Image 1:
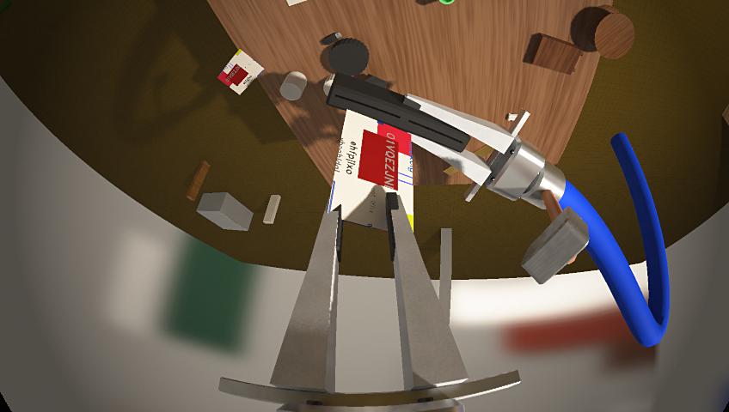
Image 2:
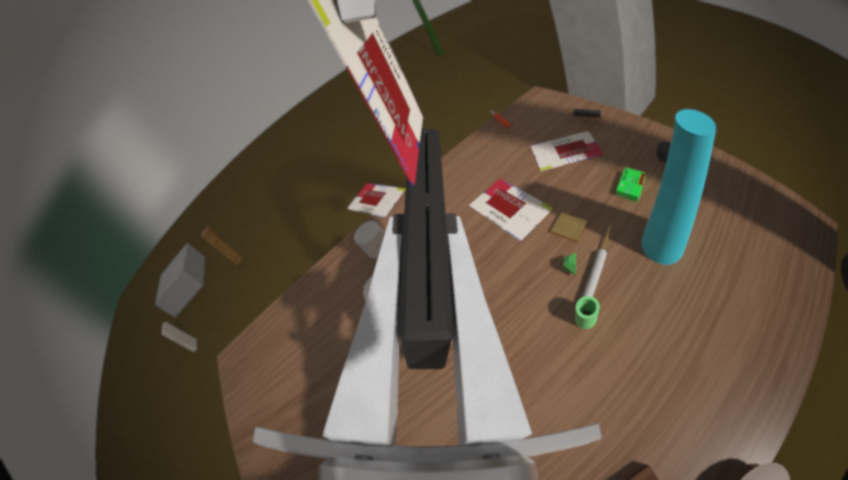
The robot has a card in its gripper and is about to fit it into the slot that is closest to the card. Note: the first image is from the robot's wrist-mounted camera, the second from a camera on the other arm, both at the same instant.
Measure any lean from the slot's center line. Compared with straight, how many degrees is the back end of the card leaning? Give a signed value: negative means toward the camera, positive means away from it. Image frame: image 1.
+19°

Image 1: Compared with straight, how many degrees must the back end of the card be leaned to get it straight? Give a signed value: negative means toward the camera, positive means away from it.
-19°

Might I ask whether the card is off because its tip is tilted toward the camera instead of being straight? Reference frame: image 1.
Yes

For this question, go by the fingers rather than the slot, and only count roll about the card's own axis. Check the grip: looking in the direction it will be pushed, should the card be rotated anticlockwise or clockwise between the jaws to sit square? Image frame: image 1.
It should be rotated anticlockwise between the jaws.

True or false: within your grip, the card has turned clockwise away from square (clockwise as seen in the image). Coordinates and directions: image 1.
True

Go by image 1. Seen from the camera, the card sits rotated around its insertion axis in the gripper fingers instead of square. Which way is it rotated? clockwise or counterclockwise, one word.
clockwise

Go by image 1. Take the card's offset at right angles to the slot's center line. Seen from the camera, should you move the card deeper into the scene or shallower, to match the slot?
Shallower

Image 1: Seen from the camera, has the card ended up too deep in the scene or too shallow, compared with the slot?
Too deep

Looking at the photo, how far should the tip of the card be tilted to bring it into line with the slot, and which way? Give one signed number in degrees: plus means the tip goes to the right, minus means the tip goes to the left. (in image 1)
-8°

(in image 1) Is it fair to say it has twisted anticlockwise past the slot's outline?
No

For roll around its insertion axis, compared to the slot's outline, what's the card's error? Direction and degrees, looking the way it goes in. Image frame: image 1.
Clockwise 4°

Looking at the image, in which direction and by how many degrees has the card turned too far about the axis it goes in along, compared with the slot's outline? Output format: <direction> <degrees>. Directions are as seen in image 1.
clockwise 4

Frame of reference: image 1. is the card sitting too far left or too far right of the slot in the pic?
too far right

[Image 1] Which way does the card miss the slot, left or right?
right

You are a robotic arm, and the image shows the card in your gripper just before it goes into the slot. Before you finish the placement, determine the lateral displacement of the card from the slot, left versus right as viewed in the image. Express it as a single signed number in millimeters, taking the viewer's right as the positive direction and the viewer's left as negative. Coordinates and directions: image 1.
+7.5 mm
